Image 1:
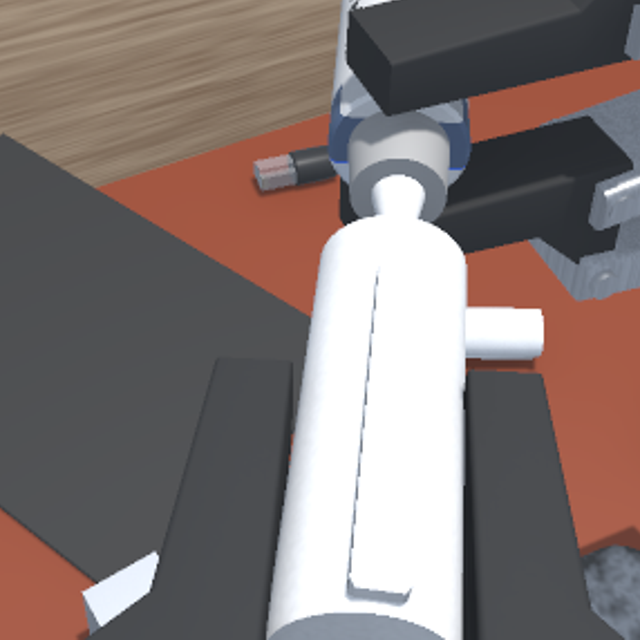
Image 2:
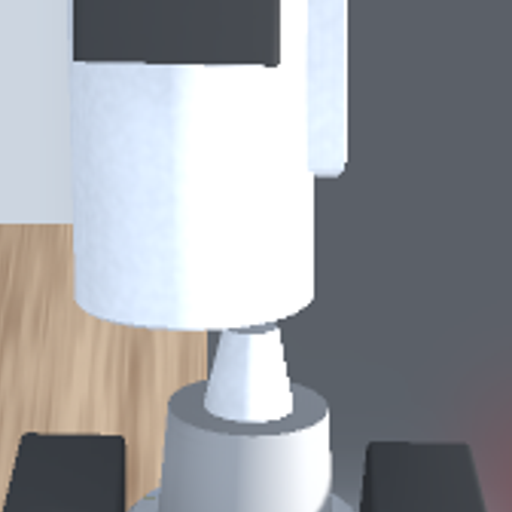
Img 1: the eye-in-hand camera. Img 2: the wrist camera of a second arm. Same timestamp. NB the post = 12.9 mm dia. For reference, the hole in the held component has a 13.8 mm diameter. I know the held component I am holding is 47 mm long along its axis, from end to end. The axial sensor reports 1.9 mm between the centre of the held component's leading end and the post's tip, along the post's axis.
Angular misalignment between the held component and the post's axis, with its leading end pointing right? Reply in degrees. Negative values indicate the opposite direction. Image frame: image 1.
+2
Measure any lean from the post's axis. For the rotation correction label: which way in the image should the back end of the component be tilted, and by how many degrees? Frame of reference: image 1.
Right, 2°
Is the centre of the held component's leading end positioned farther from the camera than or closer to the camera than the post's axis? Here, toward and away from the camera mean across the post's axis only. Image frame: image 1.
farther
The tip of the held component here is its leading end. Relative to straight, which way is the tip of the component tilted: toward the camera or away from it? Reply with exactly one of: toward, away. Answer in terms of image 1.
toward
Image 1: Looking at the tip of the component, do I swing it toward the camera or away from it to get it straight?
Away
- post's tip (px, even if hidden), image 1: [397, 229]
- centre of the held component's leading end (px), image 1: [393, 267]
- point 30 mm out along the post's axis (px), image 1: [393, 443]
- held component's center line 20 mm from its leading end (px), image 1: [381, 408]
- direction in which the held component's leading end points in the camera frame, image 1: [0.04, -0.62, 0.79]
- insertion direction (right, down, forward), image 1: [0.00, -0.59, 0.81]
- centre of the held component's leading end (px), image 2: [194, 297]
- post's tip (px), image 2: [250, 325]
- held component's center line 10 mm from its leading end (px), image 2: [192, 159]
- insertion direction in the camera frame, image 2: [-0.03, 0.98, 0.20]
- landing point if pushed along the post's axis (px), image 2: [193, 323]
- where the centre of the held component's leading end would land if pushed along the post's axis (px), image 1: [393, 255]
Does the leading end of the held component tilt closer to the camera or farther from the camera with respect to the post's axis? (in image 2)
closer
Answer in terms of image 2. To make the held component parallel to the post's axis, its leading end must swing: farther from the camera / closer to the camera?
farther
